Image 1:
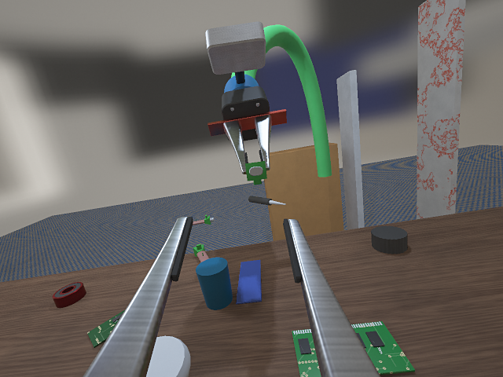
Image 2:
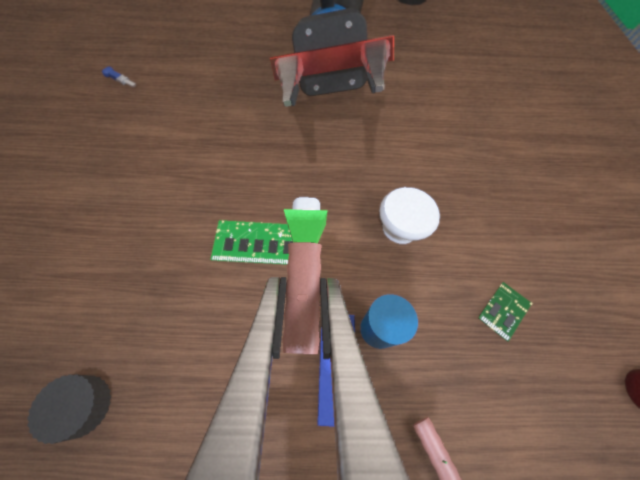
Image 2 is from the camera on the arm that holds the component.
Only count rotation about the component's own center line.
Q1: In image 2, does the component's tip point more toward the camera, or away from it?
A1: Away
